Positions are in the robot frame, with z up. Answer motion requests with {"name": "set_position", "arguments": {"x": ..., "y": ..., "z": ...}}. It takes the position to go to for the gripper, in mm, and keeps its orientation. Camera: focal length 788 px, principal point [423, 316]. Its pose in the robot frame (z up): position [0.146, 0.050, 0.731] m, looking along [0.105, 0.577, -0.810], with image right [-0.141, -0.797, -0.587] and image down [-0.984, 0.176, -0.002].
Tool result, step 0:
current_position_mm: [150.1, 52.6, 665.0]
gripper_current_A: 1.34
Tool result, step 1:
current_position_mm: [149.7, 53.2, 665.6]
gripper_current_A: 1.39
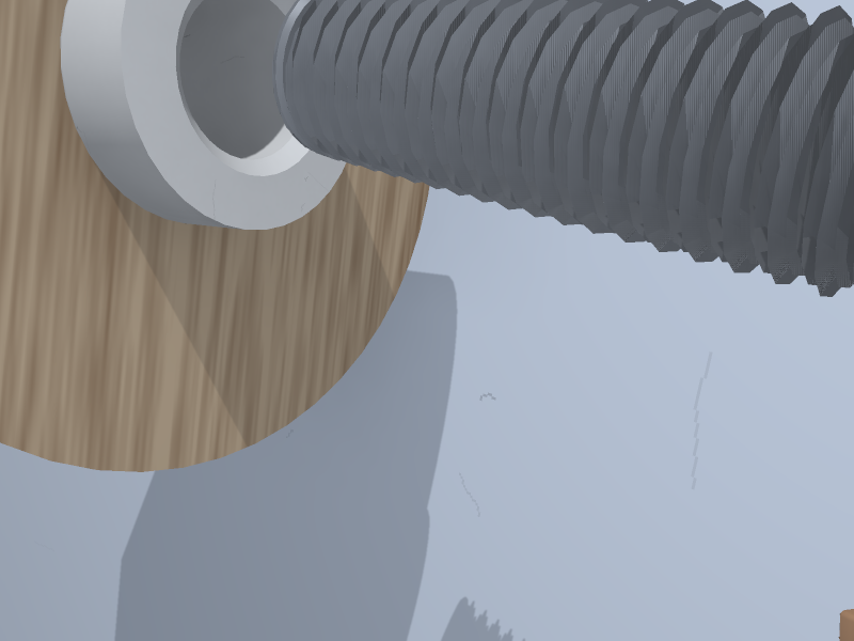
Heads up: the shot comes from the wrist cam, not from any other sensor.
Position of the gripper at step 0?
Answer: [150.1, 52.6, 665.0]
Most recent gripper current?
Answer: 1.39 A
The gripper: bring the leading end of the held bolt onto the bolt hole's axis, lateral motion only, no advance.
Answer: {"name": "set_position", "arguments": {"x": 149.7, "y": 53.2, "z": 665.5}}
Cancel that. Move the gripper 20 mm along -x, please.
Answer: {"name": "set_position", "arguments": {"x": 129.7, "y": 53.2, "z": 665.6}}
